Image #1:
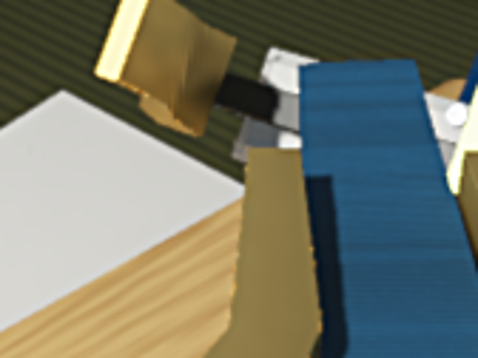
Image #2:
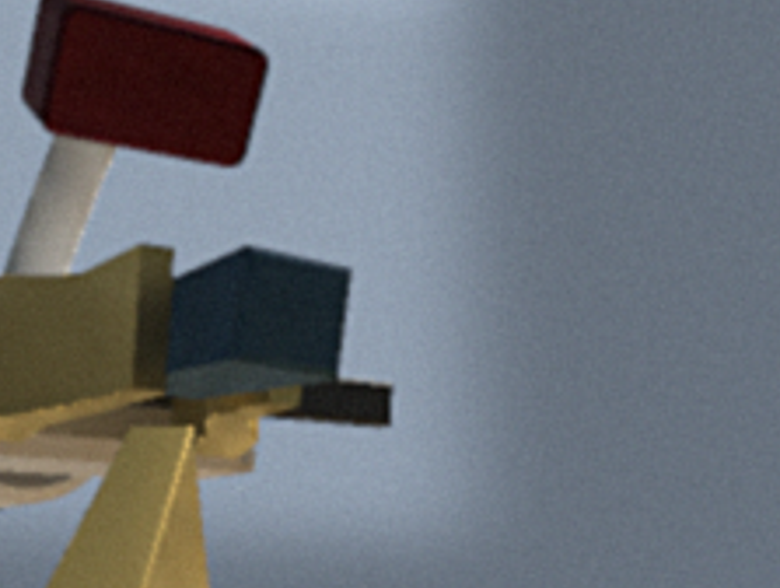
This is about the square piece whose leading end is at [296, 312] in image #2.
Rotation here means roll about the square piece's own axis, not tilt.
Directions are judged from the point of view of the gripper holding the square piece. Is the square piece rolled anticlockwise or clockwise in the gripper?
anticlockwise
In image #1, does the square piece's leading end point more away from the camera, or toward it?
away
